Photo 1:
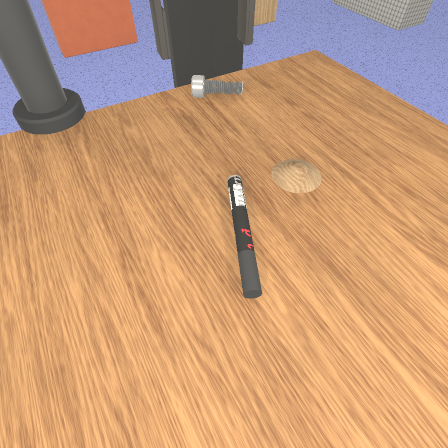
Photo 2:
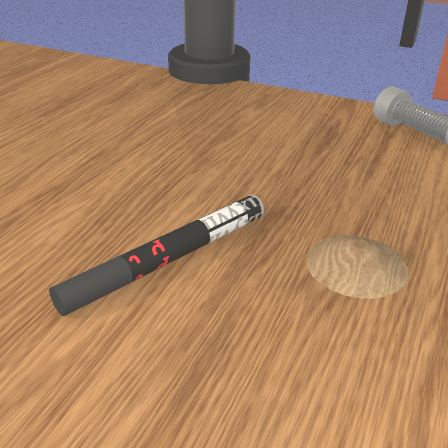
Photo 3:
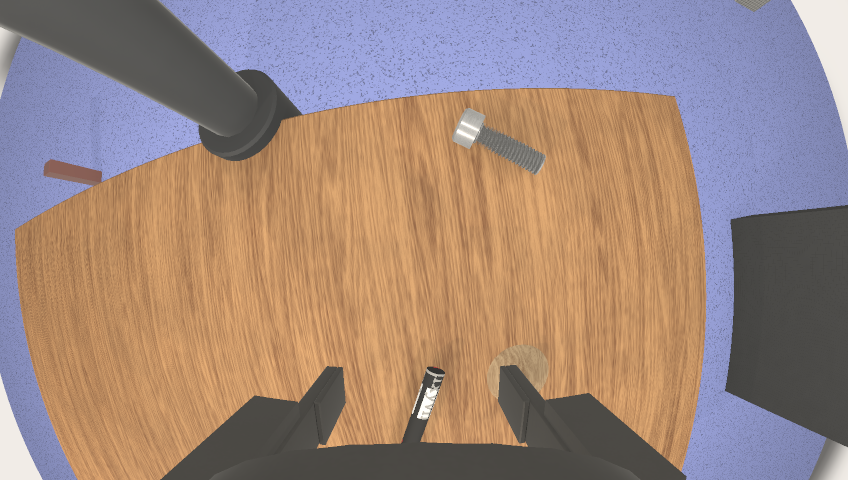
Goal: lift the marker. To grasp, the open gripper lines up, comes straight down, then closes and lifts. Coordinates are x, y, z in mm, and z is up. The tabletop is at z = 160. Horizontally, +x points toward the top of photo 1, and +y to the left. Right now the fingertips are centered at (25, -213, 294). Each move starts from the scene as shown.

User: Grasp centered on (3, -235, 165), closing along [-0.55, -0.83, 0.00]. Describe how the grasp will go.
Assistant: A finger catches its edge, and pushes it aside.

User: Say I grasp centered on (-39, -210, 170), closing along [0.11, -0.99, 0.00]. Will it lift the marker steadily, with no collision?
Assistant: No

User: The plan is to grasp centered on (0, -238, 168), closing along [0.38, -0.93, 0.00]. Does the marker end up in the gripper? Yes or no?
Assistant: No

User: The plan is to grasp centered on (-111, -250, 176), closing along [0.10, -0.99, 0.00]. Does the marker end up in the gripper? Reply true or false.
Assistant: false

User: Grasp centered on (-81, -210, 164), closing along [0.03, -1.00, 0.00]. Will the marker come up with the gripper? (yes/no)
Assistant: no
